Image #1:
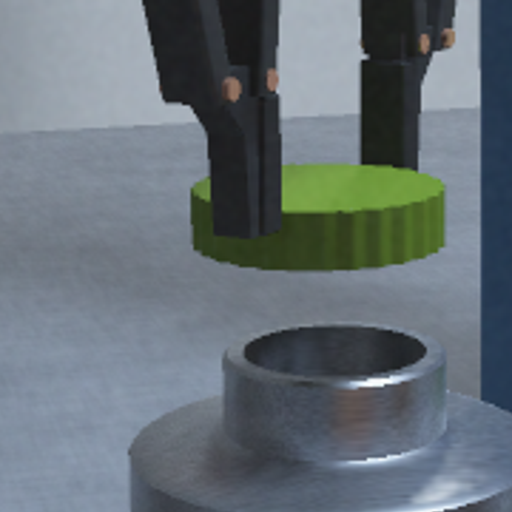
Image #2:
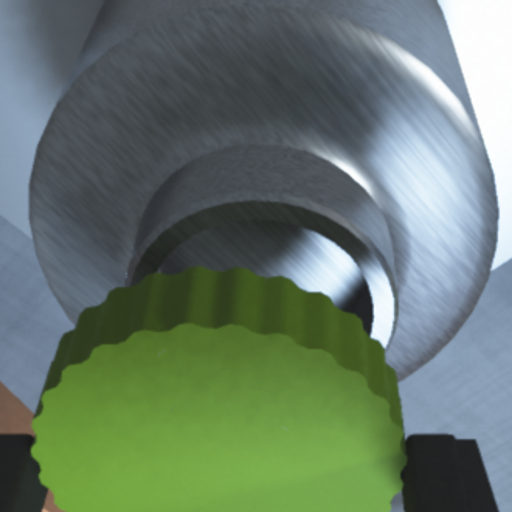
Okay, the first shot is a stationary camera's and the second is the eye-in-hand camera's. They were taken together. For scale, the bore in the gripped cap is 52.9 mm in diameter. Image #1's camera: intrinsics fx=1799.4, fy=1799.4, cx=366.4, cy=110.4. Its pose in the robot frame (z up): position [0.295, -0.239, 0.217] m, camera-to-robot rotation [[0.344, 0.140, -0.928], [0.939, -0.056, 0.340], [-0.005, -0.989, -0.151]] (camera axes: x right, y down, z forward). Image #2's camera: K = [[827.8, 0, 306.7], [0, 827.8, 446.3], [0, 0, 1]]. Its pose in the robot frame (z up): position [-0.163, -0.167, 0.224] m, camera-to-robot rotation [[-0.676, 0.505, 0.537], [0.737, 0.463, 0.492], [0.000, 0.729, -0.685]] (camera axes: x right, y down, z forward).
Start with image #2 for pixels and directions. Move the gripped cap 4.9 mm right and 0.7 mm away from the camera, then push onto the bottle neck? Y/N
Yes. It's already straight, so go ahead.
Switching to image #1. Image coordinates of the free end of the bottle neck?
[334, 350]
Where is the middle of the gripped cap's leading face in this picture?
[319, 241]
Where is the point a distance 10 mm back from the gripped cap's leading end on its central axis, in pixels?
[318, 198]
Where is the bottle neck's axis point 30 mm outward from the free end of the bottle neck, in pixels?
[333, 222]
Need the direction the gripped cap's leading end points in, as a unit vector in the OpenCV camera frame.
[0.00, 0.99, 0.15]
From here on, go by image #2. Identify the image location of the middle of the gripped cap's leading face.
[226, 412]
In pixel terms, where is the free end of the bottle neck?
[261, 319]
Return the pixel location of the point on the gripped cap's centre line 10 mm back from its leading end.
[222, 456]
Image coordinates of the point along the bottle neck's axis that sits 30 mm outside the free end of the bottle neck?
[254, 433]
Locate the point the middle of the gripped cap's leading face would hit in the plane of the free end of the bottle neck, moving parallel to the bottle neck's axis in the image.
[236, 313]
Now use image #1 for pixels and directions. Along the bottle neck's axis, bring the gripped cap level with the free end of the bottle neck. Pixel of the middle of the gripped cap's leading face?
[320, 354]
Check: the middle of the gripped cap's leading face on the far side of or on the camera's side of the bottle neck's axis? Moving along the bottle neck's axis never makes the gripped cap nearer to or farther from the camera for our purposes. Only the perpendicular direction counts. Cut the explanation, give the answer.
Camera's side
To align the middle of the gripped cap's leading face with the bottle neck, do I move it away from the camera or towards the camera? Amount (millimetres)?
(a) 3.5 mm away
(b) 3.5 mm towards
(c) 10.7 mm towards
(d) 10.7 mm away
a
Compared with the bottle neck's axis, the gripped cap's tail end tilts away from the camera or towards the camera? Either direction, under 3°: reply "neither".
neither
